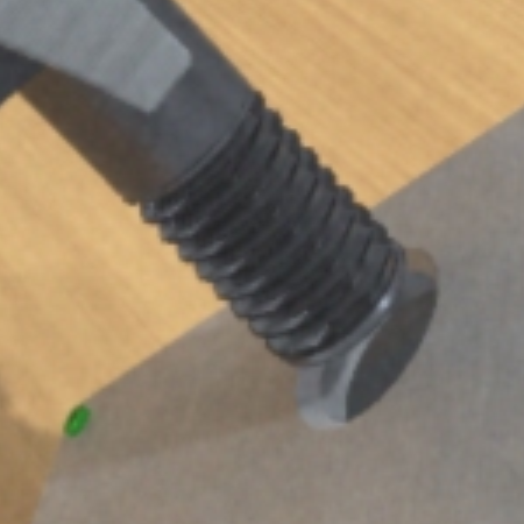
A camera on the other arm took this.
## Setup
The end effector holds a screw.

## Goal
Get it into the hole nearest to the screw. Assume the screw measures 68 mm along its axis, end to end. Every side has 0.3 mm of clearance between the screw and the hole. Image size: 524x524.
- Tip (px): (343, 306)
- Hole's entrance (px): (365, 335)
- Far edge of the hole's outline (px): (334, 313)
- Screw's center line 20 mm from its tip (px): (234, 190)
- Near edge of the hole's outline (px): (400, 361)
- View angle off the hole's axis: 62.8°
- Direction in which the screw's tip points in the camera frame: [0.65, 0.70, 0.29]
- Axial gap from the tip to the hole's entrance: 4.3 mm
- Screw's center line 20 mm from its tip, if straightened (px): (213, 212)
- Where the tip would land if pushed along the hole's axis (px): (370, 326)
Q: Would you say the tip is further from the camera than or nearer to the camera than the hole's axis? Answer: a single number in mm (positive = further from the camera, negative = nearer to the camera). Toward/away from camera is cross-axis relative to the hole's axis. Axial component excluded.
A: 0.2
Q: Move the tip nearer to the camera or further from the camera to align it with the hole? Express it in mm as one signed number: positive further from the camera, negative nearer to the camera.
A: -0.2
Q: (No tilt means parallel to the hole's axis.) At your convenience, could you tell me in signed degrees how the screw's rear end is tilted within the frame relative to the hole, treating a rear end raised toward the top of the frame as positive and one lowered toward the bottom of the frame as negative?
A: +9.7°
